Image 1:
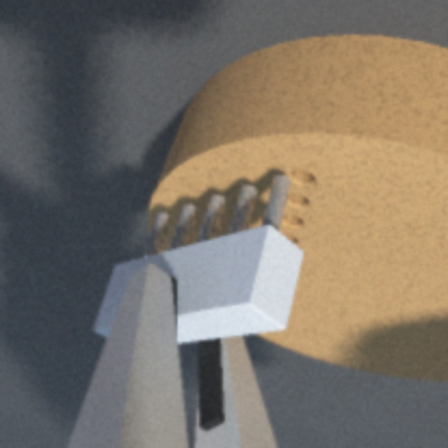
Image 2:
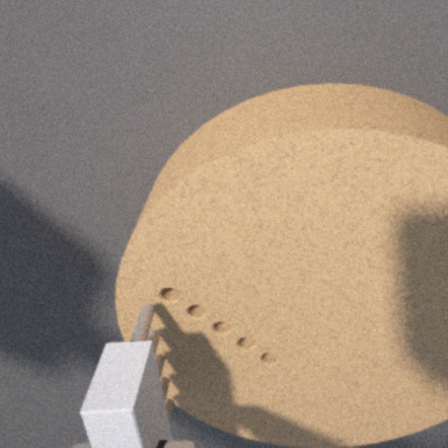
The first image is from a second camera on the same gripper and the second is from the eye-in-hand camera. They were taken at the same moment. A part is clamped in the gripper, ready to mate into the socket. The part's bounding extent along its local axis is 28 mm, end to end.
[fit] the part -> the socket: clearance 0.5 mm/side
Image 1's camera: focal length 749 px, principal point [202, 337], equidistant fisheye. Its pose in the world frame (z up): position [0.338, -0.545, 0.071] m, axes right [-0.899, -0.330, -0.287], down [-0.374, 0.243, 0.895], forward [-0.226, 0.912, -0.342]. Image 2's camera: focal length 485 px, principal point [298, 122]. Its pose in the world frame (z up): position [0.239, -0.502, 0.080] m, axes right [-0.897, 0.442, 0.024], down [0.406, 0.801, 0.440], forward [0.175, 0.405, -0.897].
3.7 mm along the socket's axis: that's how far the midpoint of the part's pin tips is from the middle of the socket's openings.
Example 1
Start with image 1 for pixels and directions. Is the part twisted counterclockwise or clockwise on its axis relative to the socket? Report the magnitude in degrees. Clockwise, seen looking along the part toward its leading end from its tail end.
44° clockwise
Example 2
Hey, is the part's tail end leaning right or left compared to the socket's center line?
Right
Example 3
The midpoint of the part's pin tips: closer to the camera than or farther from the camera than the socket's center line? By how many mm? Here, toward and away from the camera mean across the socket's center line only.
6.0 mm closer
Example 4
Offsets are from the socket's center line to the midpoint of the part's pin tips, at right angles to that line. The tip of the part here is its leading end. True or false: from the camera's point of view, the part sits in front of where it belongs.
True
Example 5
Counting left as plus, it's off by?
14.9 mm
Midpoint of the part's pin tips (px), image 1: [218, 199]
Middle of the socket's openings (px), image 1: [292, 221]
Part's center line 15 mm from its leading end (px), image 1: [198, 267]
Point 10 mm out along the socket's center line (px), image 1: [279, 264]
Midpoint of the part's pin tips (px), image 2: [158, 358]
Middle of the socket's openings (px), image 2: [221, 328]
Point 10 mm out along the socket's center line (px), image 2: [216, 365]
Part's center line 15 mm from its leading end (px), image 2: [143, 418]
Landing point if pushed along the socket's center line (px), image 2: [162, 345]
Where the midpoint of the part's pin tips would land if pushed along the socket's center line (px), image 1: [224, 183]
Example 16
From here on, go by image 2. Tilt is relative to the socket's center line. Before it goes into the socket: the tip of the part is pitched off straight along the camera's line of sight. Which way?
Away from the lens
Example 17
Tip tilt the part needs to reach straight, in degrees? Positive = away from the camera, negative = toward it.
-2°
